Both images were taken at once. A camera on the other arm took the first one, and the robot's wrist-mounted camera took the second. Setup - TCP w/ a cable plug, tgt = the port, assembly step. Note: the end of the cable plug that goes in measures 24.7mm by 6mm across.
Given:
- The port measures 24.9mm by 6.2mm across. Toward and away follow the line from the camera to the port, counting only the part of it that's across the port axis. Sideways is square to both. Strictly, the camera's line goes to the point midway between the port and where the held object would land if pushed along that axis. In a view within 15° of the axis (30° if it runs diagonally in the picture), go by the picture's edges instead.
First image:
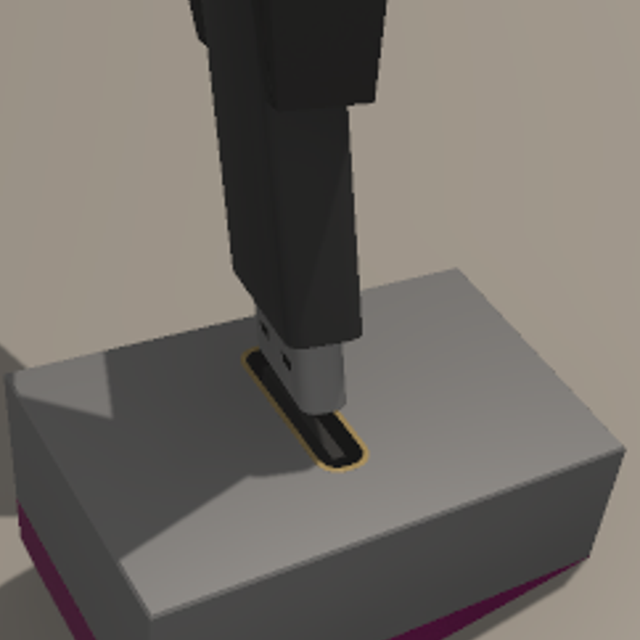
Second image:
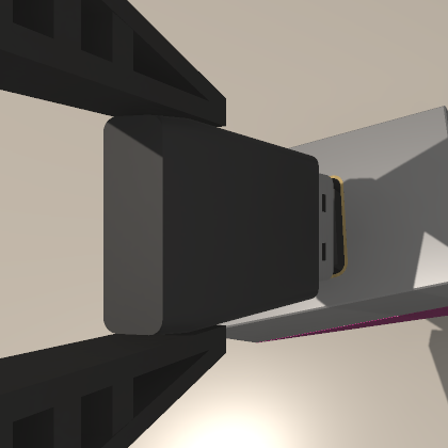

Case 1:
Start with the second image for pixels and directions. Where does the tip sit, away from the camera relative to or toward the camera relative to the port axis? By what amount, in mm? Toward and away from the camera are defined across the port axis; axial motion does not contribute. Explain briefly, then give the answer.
The second image: tip at (321, 227), port at (330, 225)
The first image: tip at (301, 375), port at (303, 405)
Let g be the gap along the axis, d the offset away from the second image's camera, and s the offset downward in the second image
s ≈ 1.6 mm
In the second image it looks 1.4 mm out along the axis: 0.58 g + 0.82 d - 0.01 s = 1.4
In the first image it looks 4.0 mm out along the axis: 0.74 g - 0.09 d + 0.66 s = 4.0
Solving: g = 3.9 mm, d = -1.0 mm
So: toward, 1.0 mm

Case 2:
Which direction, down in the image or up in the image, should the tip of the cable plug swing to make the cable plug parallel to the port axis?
down

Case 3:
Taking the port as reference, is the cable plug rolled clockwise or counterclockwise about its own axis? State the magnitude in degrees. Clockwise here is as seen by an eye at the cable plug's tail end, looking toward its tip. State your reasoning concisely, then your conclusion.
Across its tip, its midline runs from (321, 280) to (321, 174)
Matched to the port, that would run from (332, 279) to (311, 176)
So it's rolled about 12° clockwise
So: clockwise, 12°

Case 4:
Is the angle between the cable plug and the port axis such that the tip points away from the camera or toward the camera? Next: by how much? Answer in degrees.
away, 12°

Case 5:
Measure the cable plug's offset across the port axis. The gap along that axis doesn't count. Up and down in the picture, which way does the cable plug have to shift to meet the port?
Up
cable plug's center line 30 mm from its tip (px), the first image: (280, 151)
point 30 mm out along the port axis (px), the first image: (323, 218)
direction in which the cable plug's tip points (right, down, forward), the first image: [-0.03, 0.86, 0.50]
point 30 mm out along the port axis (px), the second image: (249, 175)
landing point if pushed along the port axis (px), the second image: (330, 232)
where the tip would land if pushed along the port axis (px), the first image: (299, 396)
